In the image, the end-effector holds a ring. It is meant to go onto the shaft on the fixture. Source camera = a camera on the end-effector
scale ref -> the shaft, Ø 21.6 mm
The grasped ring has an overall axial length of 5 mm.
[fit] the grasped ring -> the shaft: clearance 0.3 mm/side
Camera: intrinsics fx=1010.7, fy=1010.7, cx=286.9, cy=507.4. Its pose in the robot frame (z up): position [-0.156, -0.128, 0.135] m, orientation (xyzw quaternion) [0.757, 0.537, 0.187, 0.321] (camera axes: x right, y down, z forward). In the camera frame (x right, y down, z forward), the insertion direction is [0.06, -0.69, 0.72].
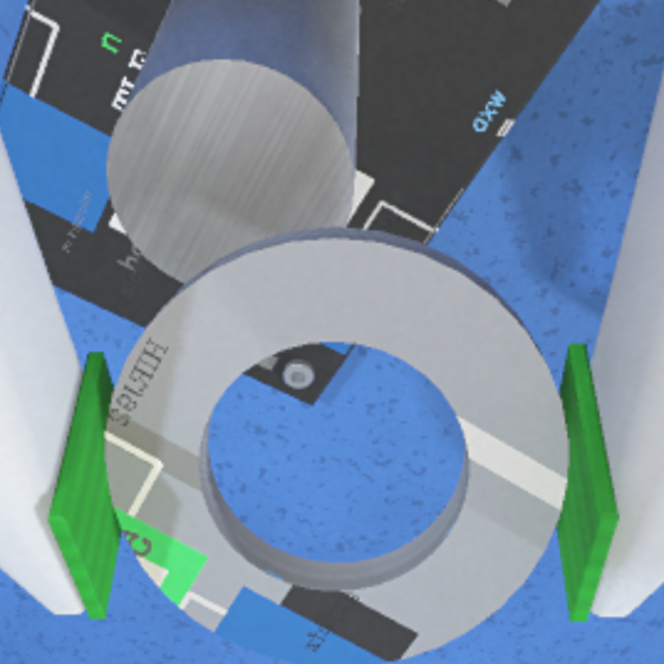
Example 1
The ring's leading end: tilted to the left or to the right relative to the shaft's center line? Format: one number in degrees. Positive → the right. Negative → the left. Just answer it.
+3
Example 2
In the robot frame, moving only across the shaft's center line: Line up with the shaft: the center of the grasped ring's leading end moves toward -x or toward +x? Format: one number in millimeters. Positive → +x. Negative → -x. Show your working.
Move to the right ≈ -11.7 mm, along [0.45, 0.89, 0.00]
Move away from the viewer ≈ -15.1 mm, along [0.89, -0.45, 0.00]
x: -11.7 × 0.45 + -15.1 × 0.89 = -18.7 mm
Final answer: -18.7
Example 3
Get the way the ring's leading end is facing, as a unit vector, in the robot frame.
[0.30, -0.09, -0.95]
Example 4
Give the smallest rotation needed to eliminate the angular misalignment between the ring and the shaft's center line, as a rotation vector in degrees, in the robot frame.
[5, 18, 0]
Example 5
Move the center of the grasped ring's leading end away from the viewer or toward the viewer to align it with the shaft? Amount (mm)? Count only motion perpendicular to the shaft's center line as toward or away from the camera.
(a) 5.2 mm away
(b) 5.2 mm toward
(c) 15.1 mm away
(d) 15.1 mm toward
d
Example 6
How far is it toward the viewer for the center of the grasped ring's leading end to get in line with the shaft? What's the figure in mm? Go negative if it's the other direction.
+15.1
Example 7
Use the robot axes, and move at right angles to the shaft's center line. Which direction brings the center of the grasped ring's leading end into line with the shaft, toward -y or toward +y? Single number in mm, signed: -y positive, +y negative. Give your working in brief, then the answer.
Move to the right ≈ -11.7 mm, along [0.45, 0.89, 0.00]
Move away from the viewer ≈ -15.1 mm, along [0.89, -0.45, 0.00]
y: -11.7 × 0.89 + -15.1 × -0.45 = -3.6 mm
Final answer: +3.6
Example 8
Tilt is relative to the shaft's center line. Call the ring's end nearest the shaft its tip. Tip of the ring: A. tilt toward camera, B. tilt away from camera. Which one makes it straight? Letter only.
A
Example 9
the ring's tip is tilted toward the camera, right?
no
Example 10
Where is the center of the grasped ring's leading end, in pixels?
[335, 449]
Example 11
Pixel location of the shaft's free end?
[230, 187]
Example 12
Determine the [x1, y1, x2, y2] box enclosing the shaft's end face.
[106, 60, 353, 294]
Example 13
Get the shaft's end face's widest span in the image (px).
251 px
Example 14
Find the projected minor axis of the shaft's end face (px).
230 px
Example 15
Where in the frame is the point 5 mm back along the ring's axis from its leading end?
[332, 472]
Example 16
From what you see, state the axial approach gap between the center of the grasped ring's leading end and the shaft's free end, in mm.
15.5 mm
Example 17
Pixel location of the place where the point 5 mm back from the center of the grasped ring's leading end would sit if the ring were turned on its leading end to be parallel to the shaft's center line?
[333, 488]
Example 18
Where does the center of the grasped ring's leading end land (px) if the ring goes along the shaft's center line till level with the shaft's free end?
[339, 347]
